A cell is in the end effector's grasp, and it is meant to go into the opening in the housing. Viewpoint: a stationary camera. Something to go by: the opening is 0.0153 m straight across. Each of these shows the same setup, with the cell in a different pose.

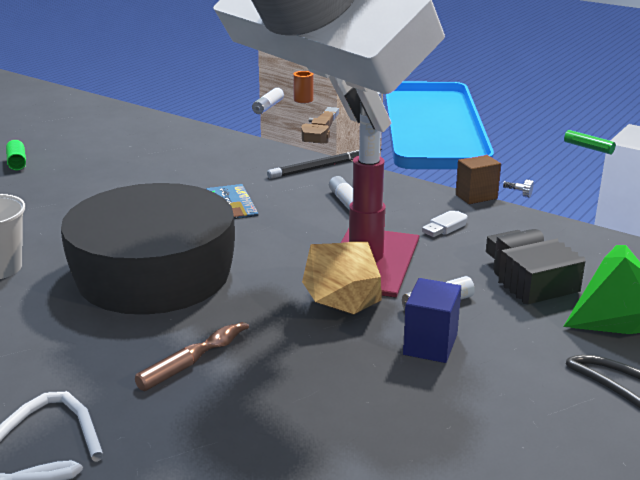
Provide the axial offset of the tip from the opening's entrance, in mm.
0

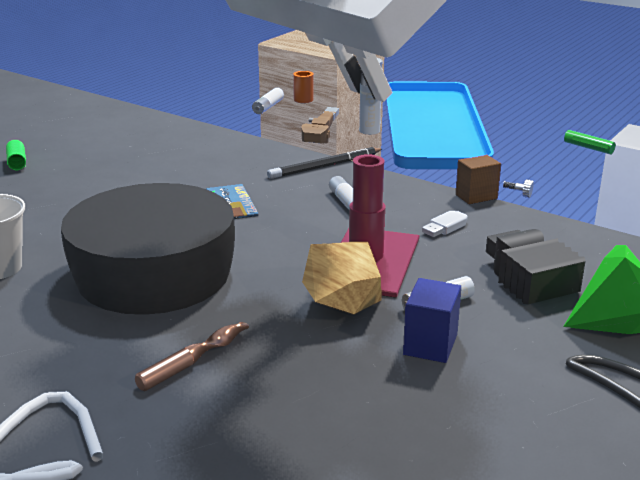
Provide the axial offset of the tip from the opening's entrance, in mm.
21

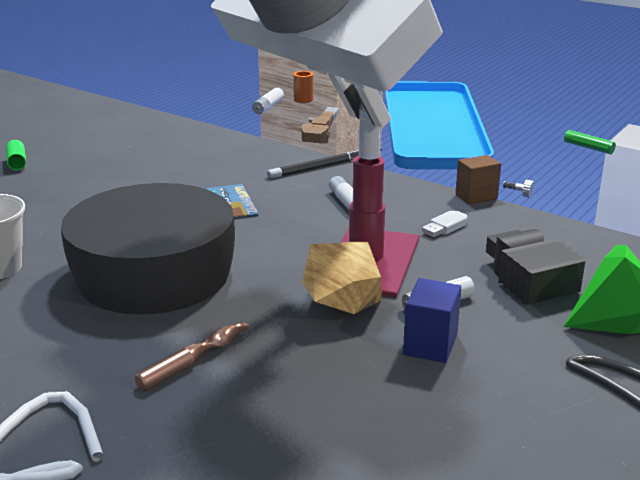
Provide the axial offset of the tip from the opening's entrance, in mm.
3

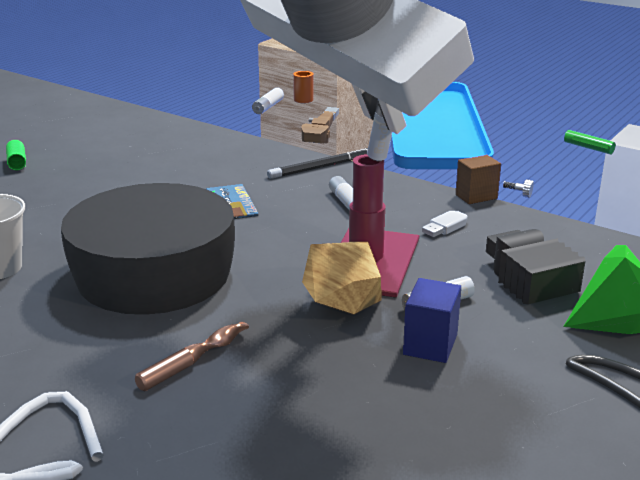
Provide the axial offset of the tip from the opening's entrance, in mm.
2

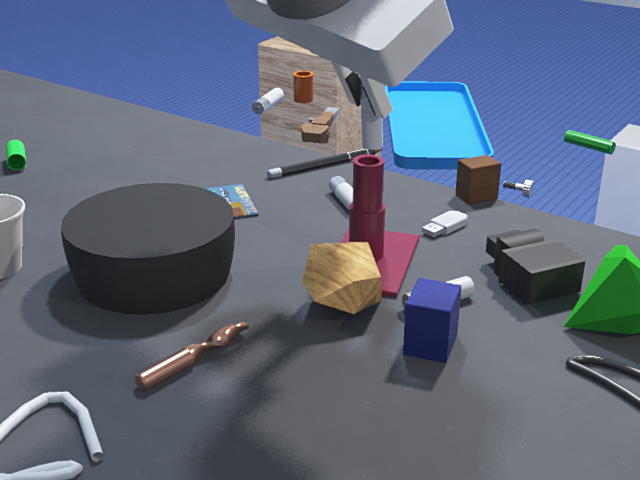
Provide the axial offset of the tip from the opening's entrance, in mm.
13

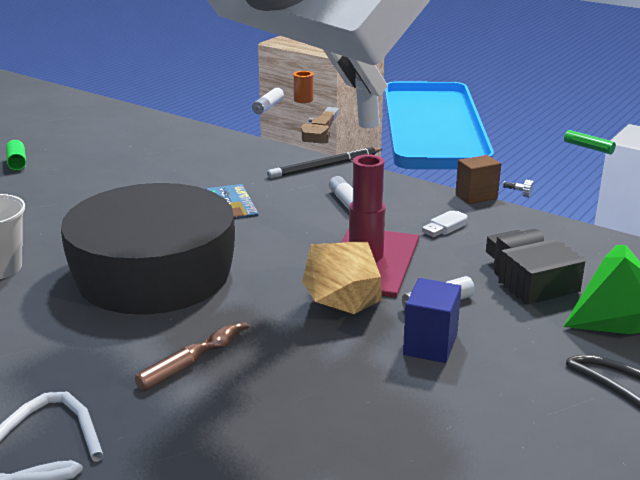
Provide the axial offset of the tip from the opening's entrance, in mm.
27
